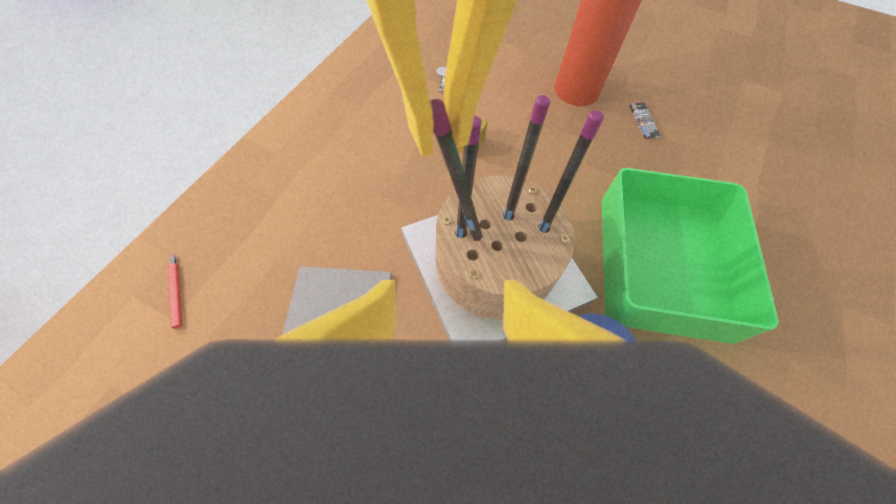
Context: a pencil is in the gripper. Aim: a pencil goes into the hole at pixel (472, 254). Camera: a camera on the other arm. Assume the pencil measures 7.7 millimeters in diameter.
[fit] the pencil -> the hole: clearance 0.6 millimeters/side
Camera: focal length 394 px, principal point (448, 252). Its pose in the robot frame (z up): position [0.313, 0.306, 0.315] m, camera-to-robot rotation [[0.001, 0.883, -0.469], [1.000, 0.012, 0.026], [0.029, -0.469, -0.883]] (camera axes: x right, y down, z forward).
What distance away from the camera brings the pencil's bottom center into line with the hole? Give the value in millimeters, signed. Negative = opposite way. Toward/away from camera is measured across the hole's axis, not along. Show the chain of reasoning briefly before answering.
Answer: Bottom at (479, 242), hole at (472, 254)
Gap along the axis ≈ 5.0 mm
Pushed straight in, it lands at (478, 246)
Its miss has a component of 9.7 px away from the camera
Scale that way ≈ 1.22 px/mm
Offset = 9.7 / 1.22 = 8.0 mm
Final answer: -8.0
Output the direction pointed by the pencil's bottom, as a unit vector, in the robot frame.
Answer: [-0.14, 0.22, -0.97]
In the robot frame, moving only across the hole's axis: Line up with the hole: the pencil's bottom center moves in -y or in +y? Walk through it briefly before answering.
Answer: Move right ≈ -3.1 mm, along [0.20, 0.98, 0.00]
Move away from the camera ≈ -8.0 mm, along [-0.98, 0.20, 0.00]
y: -3.1 × 0.98 + -8.0 × 0.2 = -4.6 mm
Final answer: -y
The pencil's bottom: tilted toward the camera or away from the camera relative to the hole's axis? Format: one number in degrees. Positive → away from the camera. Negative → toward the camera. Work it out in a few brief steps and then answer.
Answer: Bottom at (479, 242)
50 mm back along its center line: (469, 213)
If it were straight, that would be at (487, 202)
The difference has a component of 12.6 px toward the camera
At about 1.38 px/mm, that's 12.6 / 1.38 = 9.1 mm
Its top leans asin(9.1 / 50) = 10° that way, so its bottom points away from the camera
Final answer: +10
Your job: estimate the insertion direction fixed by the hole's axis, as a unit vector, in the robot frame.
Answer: [0.00, 0.00, -1.00]
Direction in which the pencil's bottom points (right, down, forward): [0.19, 0.33, 0.92]
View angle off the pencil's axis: 22°
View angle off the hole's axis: 28°
